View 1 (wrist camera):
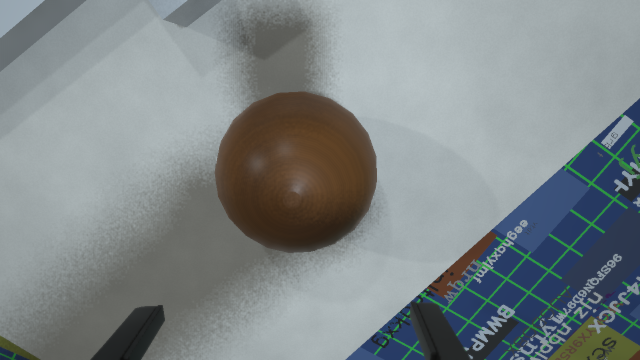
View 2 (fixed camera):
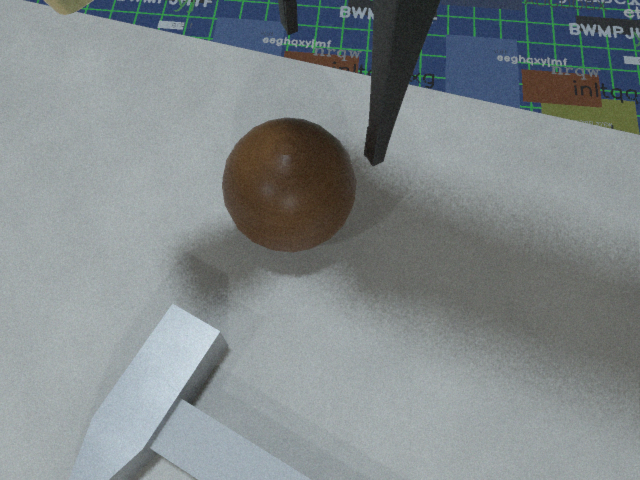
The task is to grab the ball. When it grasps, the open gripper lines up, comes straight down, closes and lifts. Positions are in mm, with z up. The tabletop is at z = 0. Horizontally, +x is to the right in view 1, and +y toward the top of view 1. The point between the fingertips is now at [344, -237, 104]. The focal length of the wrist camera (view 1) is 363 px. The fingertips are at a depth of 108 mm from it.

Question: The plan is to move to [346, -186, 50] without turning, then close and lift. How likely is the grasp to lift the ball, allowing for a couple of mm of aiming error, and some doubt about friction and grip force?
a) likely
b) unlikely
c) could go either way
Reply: b

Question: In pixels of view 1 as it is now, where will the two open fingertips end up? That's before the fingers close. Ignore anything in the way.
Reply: [206, 115] and [389, 113]

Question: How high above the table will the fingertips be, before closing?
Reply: 50 mm

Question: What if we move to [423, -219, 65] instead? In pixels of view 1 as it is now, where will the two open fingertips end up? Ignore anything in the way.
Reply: [402, 206] and [590, 203]

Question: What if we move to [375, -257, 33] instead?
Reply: [289, 254] and [434, 252]

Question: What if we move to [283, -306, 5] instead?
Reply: [144, 304] and [263, 302]

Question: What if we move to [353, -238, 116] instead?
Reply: [181, 345] and [454, 341]
